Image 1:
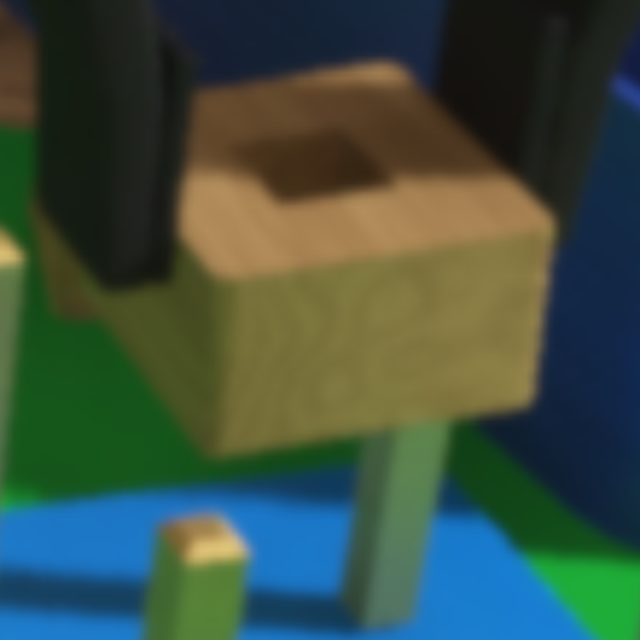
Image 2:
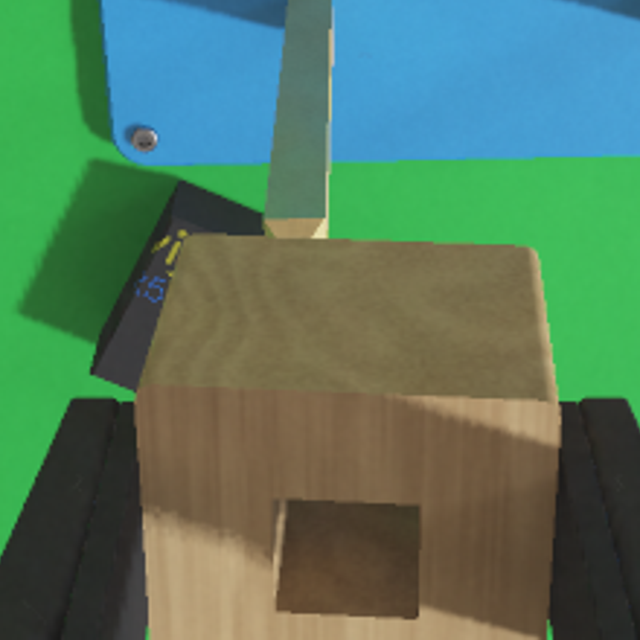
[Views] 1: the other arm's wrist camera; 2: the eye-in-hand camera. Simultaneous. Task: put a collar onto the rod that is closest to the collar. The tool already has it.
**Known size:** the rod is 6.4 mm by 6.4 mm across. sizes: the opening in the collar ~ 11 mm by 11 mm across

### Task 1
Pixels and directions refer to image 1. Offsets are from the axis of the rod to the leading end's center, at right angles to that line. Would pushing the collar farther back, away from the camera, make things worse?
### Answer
Yes

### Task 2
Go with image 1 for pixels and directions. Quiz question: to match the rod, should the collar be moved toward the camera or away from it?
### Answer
Toward it

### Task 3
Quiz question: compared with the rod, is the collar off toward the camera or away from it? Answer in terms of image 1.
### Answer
Away from it

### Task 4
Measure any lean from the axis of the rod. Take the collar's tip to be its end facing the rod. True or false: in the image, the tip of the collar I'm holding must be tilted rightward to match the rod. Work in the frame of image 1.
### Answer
False

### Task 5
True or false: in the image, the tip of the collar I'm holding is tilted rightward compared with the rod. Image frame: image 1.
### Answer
True

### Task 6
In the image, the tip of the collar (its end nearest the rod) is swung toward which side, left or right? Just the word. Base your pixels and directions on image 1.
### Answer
right

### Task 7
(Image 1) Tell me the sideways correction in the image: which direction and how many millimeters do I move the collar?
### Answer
Left, 6 mm

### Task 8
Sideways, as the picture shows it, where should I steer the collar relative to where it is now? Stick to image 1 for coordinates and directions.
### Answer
Further left

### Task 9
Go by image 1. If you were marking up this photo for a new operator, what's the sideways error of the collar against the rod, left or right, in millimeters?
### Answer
Right, 6 mm

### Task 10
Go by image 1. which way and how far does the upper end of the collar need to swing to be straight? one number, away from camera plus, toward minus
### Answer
+2°

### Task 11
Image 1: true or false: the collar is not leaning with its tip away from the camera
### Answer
false

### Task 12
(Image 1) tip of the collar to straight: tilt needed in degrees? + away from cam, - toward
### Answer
-2°
